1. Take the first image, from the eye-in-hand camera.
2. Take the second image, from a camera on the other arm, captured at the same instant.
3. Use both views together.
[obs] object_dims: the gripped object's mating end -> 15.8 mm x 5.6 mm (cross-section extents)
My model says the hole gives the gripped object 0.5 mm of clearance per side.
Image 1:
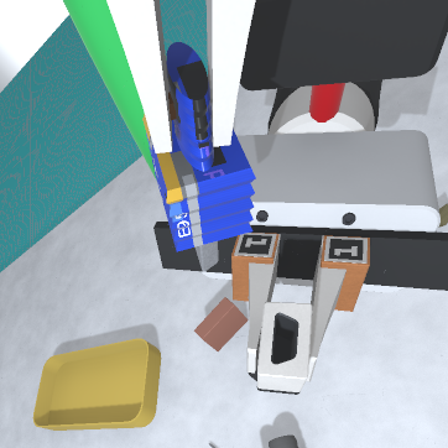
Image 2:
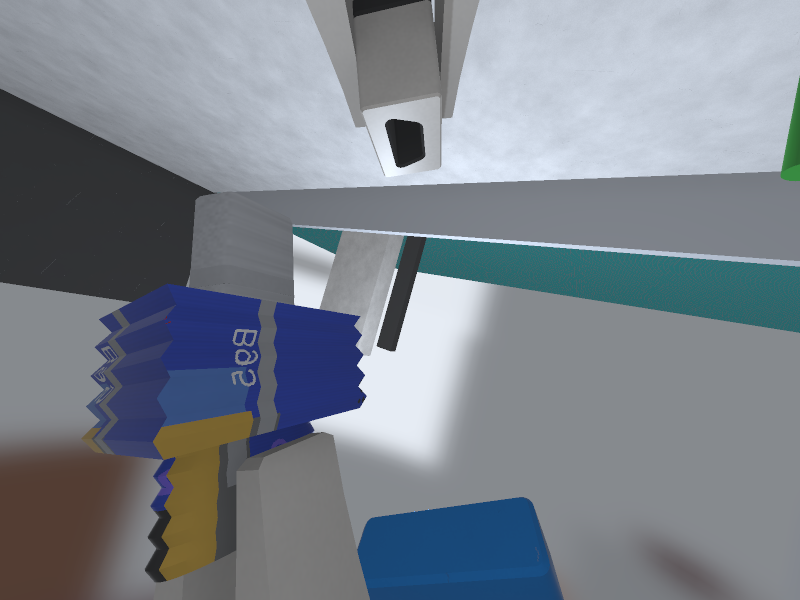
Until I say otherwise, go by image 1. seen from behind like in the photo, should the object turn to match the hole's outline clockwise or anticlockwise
clockwise
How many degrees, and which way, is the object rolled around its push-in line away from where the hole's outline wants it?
22° counterclockwise.
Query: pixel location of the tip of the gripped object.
[205, 250]
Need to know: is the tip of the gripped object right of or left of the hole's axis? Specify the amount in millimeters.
left, 23 mm
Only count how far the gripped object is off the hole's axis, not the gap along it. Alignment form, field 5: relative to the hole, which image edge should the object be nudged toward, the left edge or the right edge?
Right edge
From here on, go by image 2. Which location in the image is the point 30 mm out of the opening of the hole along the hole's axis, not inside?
[420, 274]
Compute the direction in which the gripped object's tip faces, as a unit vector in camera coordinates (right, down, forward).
[-0.11, -0.96, 0.24]
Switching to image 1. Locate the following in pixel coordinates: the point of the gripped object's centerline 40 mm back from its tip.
[190, 106]
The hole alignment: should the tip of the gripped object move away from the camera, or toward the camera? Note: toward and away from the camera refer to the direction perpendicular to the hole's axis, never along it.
toward
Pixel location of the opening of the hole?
[285, 338]
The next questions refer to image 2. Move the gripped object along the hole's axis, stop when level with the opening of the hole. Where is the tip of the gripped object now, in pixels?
[250, 104]
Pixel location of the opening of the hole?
[407, 144]
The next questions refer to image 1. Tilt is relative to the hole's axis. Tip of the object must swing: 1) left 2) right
2
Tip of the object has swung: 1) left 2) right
1
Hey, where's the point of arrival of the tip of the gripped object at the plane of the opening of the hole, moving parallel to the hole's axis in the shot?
[213, 283]
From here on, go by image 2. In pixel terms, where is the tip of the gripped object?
[255, 212]
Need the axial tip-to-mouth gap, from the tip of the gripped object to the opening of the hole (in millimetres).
20 mm
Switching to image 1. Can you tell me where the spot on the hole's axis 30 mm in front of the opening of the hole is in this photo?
[294, 294]
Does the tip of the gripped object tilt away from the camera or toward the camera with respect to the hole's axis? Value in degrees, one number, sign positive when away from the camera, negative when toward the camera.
-8
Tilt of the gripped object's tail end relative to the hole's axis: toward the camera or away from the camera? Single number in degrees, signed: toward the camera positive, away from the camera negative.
-8
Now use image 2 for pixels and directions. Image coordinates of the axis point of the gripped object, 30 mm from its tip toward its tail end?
[252, 397]
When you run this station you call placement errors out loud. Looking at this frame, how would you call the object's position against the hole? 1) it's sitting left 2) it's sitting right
1
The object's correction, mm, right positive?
30 mm
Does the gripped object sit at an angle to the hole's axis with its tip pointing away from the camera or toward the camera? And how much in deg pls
away, 9°
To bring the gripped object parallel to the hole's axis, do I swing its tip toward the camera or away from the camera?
toward
